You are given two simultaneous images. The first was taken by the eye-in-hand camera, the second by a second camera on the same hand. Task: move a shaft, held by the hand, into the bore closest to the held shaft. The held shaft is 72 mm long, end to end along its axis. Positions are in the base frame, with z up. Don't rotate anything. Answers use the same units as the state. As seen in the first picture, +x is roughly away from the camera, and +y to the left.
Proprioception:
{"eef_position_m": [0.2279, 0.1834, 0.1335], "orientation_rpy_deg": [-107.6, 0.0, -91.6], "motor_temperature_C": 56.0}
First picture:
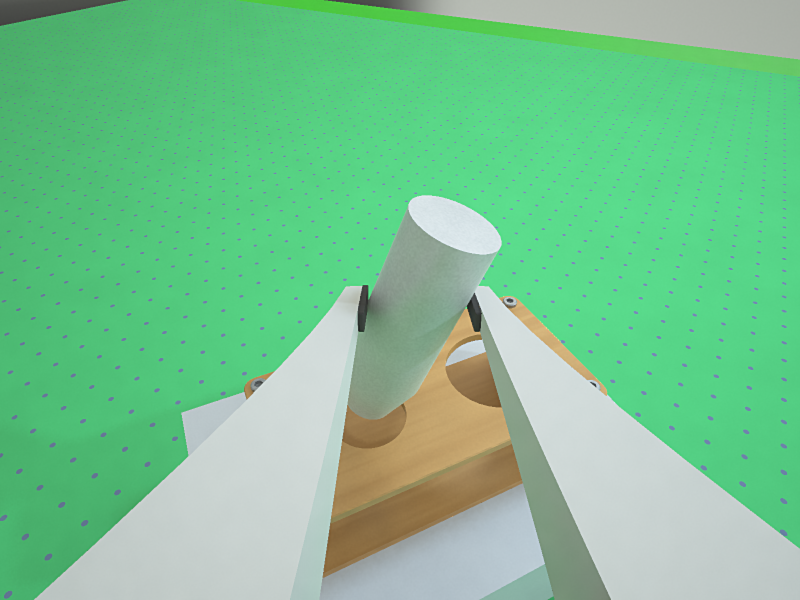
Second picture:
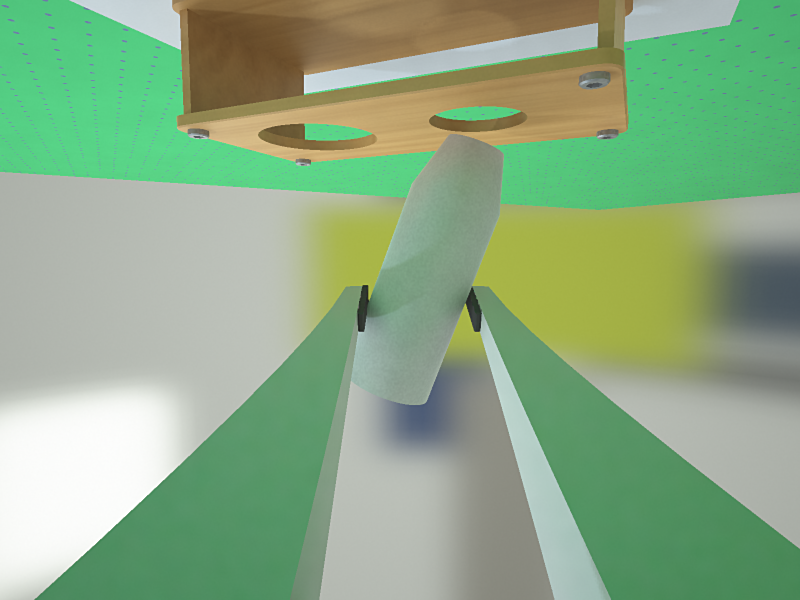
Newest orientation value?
[-107.6, 0.0, -91.6]
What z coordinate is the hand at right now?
0.1335 m
